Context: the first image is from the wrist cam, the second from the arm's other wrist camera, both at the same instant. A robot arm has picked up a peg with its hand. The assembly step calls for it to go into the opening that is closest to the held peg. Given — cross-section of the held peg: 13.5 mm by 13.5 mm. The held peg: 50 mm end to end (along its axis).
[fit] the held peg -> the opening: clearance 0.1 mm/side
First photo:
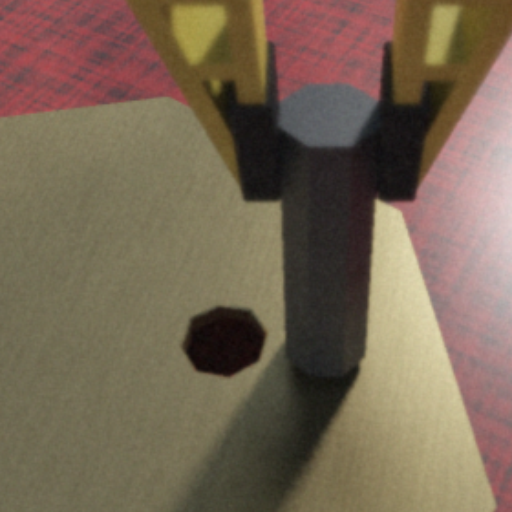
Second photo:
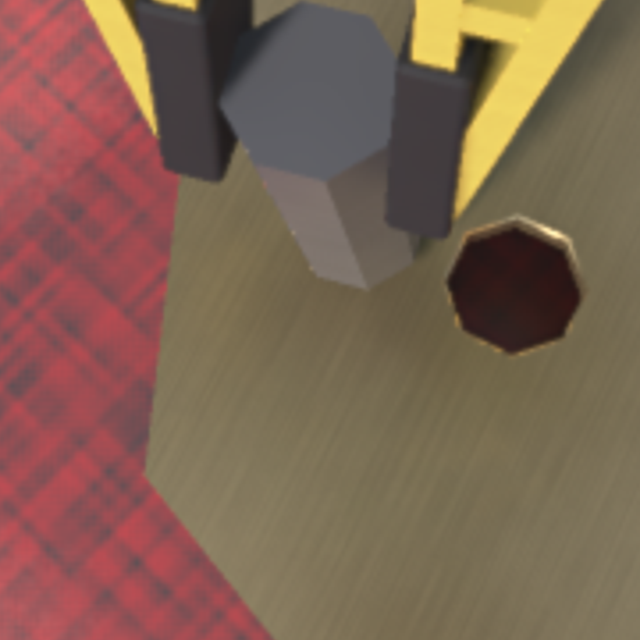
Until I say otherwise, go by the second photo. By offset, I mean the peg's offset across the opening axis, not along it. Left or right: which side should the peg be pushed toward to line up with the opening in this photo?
right

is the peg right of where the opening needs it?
no

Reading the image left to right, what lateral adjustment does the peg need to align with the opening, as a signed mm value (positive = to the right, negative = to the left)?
+16.4 mm

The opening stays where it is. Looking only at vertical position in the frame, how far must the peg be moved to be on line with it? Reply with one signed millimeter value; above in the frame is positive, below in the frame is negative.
-6.7 mm

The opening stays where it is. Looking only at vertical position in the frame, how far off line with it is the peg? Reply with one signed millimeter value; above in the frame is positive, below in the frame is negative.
+6.7 mm

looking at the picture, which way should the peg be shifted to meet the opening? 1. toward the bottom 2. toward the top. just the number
1

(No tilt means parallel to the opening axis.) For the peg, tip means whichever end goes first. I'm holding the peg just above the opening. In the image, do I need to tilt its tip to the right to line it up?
No

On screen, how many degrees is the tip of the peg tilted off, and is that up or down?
4°, up

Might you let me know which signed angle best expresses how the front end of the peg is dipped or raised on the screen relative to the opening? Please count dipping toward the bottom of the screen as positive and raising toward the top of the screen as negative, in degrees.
-4°

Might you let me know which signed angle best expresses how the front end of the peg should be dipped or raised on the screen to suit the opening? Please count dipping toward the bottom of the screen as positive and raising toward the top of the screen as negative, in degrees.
+4°
